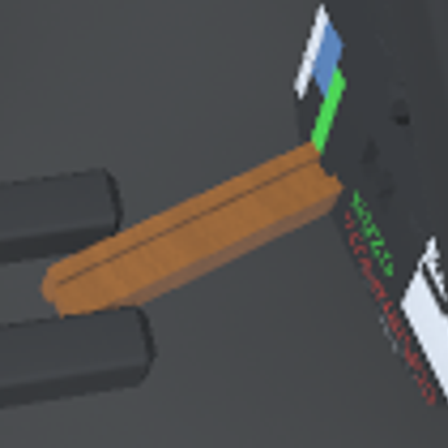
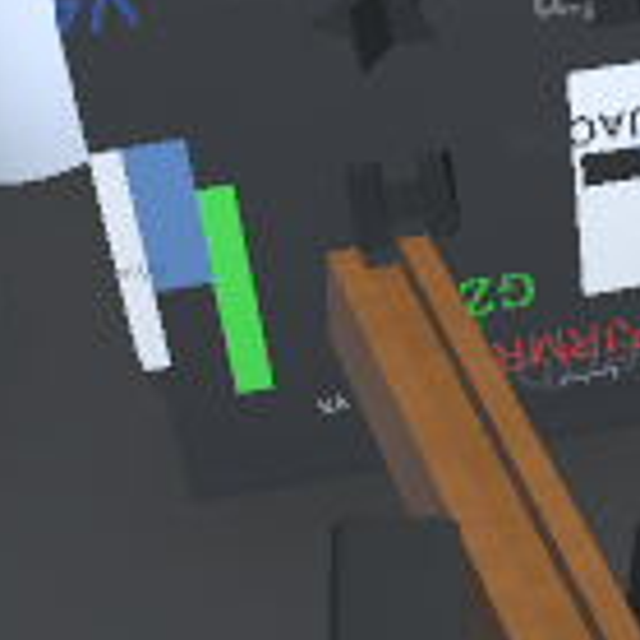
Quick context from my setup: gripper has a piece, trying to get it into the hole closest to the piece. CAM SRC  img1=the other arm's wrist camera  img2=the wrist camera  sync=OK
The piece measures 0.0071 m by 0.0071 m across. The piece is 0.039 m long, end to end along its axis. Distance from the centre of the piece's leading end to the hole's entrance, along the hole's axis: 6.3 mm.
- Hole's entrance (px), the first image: (377, 175)
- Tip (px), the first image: (320, 176)
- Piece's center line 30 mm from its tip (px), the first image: (122, 273)
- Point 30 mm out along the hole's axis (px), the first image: (160, 235)
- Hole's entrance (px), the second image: (403, 201)
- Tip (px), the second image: (377, 285)
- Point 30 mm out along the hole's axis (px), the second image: (468, 498)
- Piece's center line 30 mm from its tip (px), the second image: (526, 585)
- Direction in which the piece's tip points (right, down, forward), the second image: [-0.30, -0.59, 0.75]
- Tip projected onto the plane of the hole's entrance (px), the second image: (366, 230)
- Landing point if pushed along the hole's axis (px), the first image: (364, 164)

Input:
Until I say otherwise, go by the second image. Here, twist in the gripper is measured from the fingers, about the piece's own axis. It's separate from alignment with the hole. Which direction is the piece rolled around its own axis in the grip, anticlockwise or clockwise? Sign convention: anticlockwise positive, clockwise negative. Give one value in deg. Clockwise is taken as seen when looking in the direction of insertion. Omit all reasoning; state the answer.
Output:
0

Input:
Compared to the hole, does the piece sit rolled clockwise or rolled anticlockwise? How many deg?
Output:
Clockwise, 7 degrees

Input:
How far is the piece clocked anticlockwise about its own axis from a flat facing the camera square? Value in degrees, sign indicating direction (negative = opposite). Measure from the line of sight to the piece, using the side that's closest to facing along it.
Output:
-20

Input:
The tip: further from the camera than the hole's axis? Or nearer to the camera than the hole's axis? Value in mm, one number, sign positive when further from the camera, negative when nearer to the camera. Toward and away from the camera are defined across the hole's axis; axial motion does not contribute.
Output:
1.9

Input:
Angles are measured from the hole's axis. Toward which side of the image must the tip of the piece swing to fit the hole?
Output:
Right

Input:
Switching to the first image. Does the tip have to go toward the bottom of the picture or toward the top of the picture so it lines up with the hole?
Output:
Down

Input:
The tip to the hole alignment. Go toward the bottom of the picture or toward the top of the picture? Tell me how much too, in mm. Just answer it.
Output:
Down, 1.8 mm
